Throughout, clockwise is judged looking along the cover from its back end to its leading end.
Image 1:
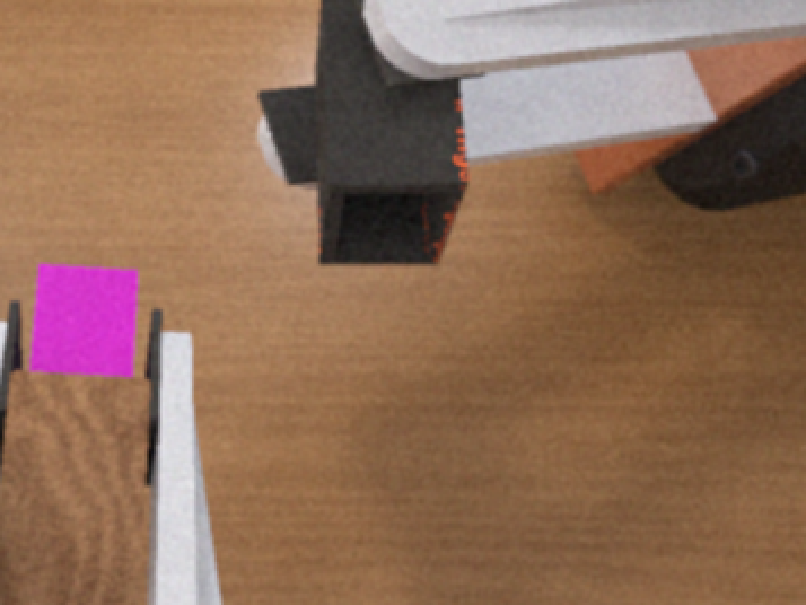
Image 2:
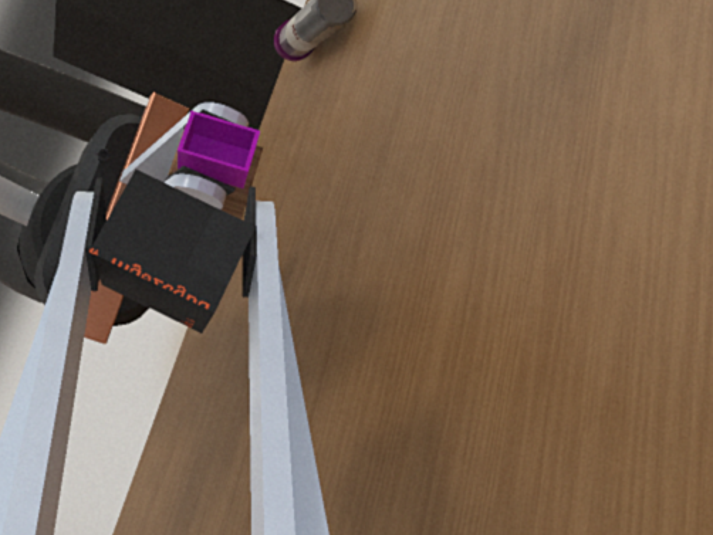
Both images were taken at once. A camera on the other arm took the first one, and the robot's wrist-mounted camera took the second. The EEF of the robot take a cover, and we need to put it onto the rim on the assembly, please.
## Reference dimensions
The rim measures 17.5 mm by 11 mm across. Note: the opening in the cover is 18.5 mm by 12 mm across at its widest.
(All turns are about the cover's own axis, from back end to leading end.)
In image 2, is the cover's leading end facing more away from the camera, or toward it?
away

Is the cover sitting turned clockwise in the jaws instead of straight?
yes
